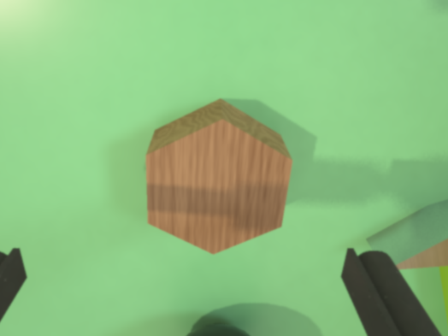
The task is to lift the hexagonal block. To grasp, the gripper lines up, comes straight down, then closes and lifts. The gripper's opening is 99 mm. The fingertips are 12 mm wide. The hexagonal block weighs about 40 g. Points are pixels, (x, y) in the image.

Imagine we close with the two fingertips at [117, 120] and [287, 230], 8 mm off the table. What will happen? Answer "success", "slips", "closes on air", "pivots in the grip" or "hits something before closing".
success
